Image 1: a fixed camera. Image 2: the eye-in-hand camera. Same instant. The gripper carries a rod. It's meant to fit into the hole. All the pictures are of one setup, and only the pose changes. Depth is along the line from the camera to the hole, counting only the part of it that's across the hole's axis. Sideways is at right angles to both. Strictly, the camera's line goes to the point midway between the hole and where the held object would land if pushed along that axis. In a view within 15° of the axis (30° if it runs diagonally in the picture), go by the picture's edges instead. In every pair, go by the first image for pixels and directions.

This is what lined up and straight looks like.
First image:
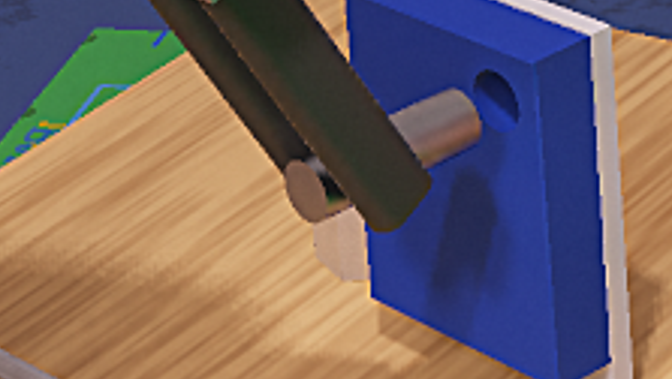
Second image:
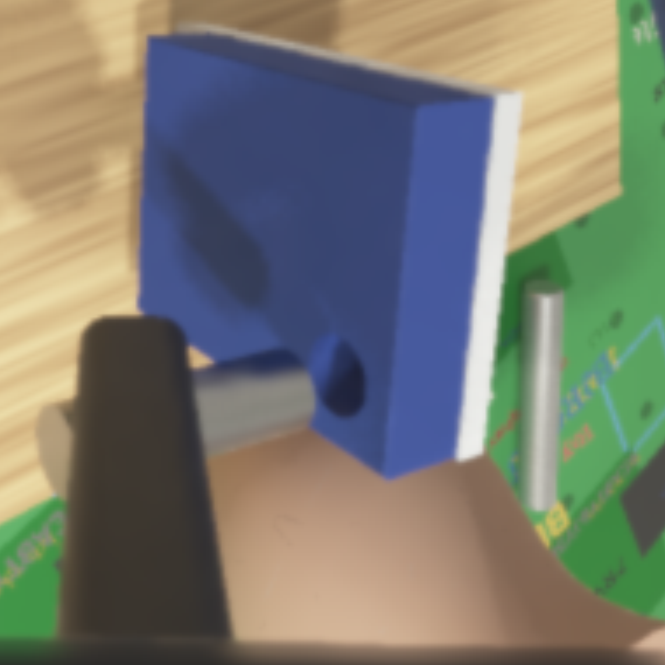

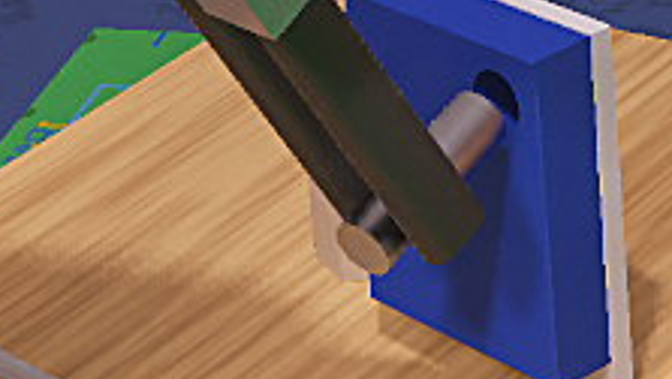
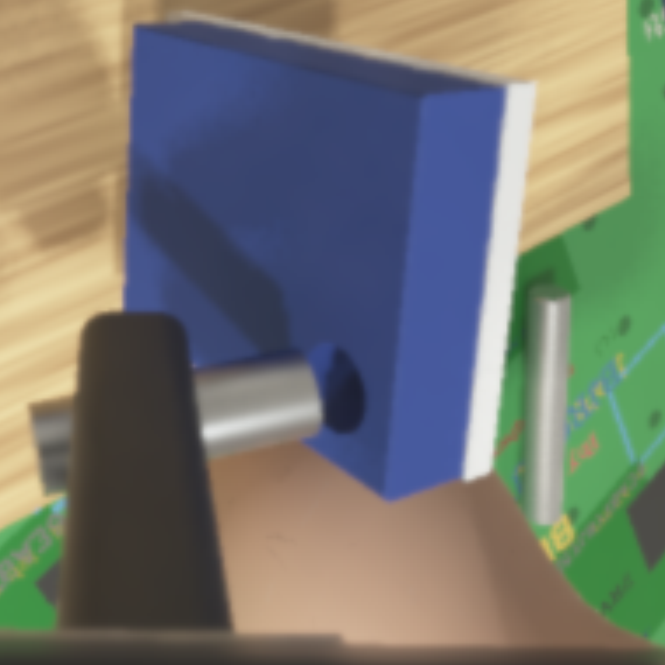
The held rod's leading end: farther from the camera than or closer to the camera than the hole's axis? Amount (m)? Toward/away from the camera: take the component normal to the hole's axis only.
0.0007 m farther

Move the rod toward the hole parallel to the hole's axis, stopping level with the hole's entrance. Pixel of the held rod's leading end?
(496, 108)

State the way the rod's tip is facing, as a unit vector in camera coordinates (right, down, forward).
[0.57, -0.56, 0.60]

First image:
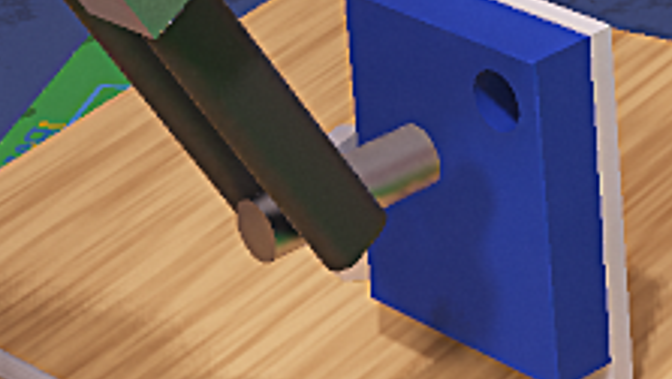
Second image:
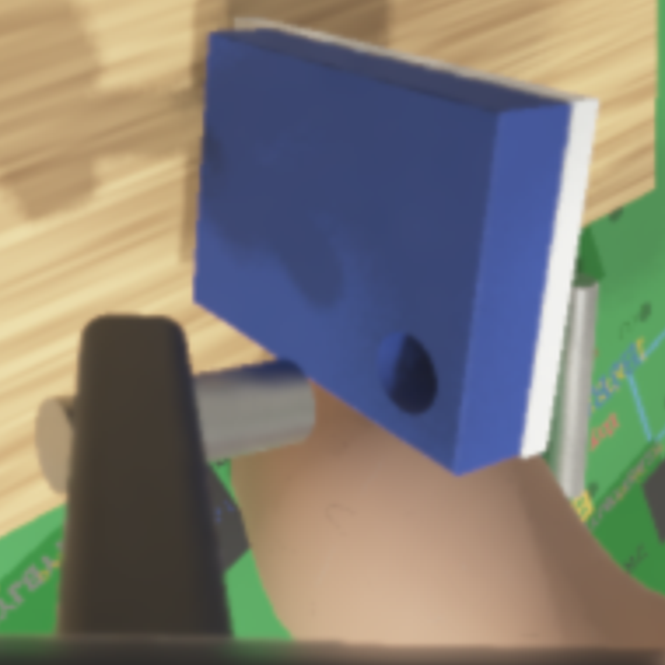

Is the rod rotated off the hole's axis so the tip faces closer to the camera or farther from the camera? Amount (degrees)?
3° closer

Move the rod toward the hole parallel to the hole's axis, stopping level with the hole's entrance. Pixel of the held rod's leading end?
(500, 115)

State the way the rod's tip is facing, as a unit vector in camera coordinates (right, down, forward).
[0.76, -0.28, 0.58]
